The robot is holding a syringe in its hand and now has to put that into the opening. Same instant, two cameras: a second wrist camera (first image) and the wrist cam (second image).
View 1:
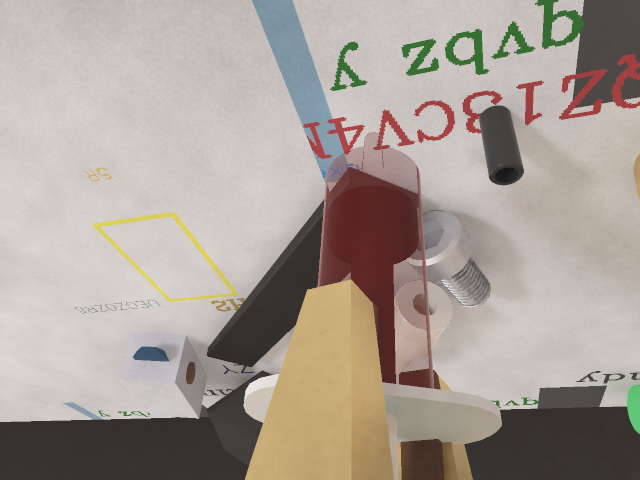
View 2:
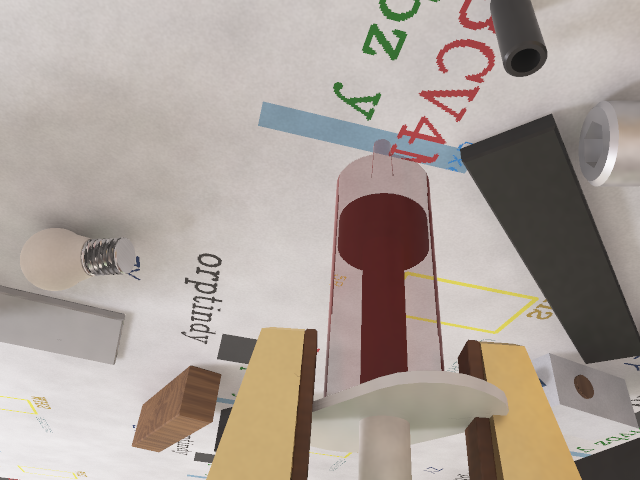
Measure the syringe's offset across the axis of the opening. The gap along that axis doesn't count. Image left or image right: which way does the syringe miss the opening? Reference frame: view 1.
Image left

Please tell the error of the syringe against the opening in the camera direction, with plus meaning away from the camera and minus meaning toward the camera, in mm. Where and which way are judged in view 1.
-16.2 mm

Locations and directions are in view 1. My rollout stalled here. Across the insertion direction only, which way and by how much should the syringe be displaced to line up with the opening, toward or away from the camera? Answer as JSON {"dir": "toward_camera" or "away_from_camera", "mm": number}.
{"dir": "away_from_camera", "mm": 16.2}
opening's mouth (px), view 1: (506, 175)
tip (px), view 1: (372, 138)
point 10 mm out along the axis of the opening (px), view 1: (513, 210)
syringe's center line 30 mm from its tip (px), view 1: (372, 259)
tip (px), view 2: (382, 145)
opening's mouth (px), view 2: (525, 60)
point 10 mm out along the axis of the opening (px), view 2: (536, 98)
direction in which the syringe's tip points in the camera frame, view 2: [0.07, -0.80, 0.59]
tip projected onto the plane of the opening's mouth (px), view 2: (382, 144)
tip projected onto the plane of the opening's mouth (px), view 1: (372, 137)
